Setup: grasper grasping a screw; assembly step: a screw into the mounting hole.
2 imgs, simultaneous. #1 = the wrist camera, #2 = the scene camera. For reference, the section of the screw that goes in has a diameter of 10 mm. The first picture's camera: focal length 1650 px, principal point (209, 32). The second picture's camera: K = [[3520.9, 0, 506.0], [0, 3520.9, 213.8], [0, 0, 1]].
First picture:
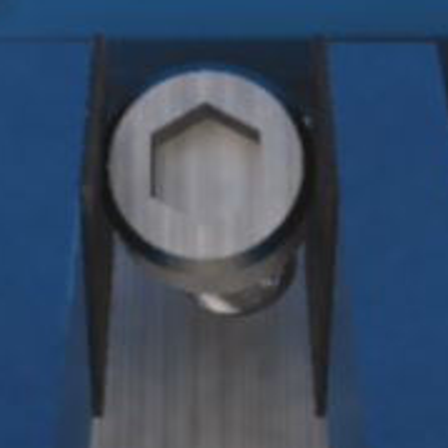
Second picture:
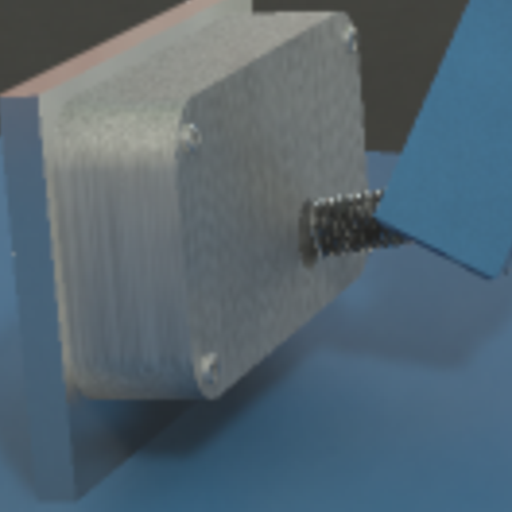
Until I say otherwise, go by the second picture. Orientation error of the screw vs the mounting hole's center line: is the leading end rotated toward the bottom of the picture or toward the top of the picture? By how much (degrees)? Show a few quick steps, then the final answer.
Leading end at (318, 228)
10 mm back along its center line: (376, 219)
If it were straight, that would be at (377, 228)
The difference has a component of 8.3 px toward the top of the picture
At about 6.14 px/mm, that's 8.3 / 6.14 = 1.4 mm
Its back end leans asin(1.4 / 10) = 8° that way, so its leading end points toward the bottom of the picture
Answer: 8° down
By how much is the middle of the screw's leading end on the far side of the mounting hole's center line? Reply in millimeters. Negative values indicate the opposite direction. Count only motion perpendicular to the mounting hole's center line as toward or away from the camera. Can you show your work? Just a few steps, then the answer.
The second picture: leading end at (318, 228), mounting hole at (308, 235)
The first picture: leading end at (229, 259), mounting hole at (235, 255)
Let g be the gap along the axis, d the offset away from the second picture's camera, and s the offset downward in the second picture
s ≈ -1.0 mm
In the second picture it looks 1.6 mm out along the axis: 0.95 g + 0.31 d = 1.6
In the first picture it looks -0.5 mm across the axis (right is positive): -0.97 d + 0.23 s = -0.5
Solving: g = 1.6 mm, d = 0.3 mm
Answer: 0.3
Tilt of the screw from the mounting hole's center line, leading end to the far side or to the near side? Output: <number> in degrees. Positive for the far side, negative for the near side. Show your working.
If it were straight, the screw would be seen about 72° from end-on
It's seen about 73° from end-on
Its back end leans 73 - 72 = 1° to the far side, so its leading end points to the near side
Answer: -1
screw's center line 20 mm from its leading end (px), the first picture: (216, 208)
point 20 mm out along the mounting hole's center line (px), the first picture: (234, 173)
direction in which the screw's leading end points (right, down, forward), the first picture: [0.06, 0.33, 0.94]
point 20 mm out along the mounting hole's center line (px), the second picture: (426, 234)
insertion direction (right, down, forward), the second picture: [-0.97, 0.01, 0.25]
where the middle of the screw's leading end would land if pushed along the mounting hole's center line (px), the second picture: (309, 228)
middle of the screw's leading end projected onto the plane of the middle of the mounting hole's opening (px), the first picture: (229, 265)
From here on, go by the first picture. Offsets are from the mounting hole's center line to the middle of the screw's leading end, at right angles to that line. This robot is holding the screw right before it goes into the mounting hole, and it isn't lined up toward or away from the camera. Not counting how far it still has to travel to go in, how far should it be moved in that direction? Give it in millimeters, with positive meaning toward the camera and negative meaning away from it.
-0.9 mm
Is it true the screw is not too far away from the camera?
Yes
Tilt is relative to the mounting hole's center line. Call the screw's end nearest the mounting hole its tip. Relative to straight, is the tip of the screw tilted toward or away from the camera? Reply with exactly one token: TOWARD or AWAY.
AWAY
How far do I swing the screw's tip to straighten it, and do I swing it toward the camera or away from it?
7°, toward the camera
